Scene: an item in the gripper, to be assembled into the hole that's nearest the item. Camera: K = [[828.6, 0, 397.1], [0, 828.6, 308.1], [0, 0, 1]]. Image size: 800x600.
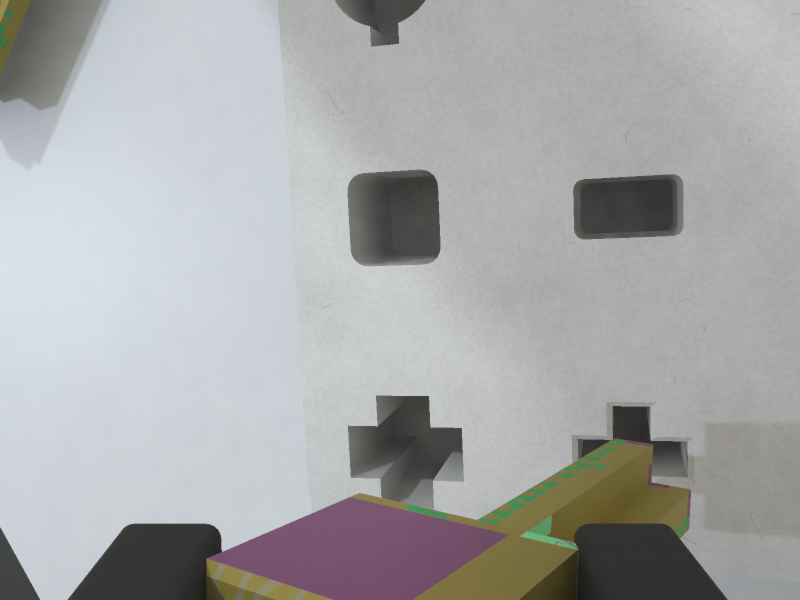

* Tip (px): (630, 497)
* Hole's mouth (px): (632, 459)
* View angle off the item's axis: 24°
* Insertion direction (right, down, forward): [0.26, -0.12, 0.96]
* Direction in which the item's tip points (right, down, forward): [0.55, -0.07, 0.83]
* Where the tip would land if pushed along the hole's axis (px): (629, 470)
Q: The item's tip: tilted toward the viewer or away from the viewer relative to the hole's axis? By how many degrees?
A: Away, 4°
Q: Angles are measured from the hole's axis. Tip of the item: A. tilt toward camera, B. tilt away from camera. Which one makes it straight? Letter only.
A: A
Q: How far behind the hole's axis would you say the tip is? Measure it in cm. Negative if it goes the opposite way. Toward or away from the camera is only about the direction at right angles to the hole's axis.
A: 0.20
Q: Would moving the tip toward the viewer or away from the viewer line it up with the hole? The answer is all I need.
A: Toward
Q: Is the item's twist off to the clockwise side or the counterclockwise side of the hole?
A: clockwise
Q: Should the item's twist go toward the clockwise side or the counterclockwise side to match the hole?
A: counterclockwise
